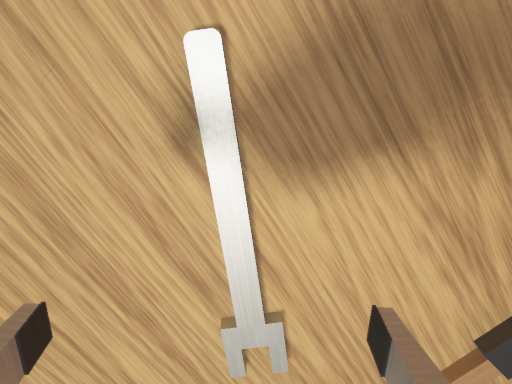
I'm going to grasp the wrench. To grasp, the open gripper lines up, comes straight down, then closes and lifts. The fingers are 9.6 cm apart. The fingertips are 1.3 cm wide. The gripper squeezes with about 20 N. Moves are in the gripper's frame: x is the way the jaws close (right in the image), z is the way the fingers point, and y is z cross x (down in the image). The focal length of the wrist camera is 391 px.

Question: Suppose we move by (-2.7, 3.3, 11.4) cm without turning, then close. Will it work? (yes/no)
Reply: yes
